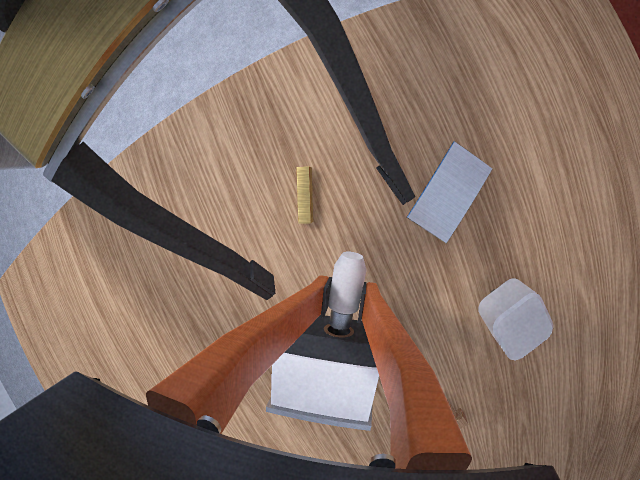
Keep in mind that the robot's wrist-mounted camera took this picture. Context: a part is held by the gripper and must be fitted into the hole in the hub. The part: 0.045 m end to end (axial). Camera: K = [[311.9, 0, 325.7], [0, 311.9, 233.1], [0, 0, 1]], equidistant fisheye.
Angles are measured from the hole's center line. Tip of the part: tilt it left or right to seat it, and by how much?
Right by 3°
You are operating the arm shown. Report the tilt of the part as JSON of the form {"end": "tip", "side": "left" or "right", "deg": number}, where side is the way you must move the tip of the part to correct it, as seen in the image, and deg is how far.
{"end": "tip", "side": "right", "deg": 3}
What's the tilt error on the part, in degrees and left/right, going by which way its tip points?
3° left
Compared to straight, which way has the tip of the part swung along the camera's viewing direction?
Away from the camera
